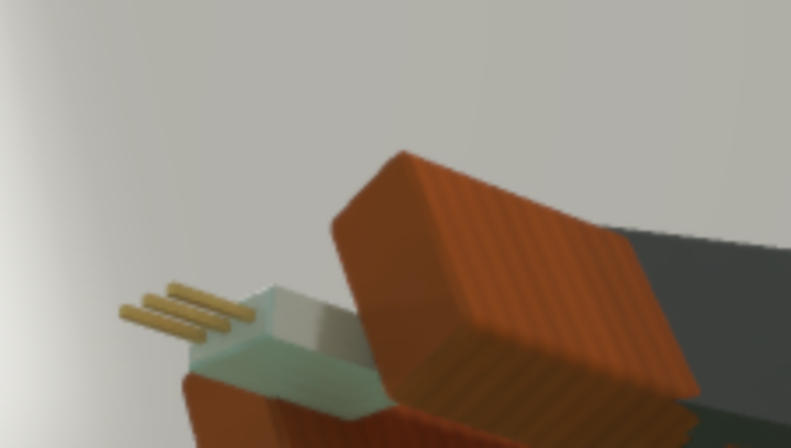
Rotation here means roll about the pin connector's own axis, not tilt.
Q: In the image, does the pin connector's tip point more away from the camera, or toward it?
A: Toward
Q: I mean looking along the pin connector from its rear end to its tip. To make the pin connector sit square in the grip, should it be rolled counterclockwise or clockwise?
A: Clockwise
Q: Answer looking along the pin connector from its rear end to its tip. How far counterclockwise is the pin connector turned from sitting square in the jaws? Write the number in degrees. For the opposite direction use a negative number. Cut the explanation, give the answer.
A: 23
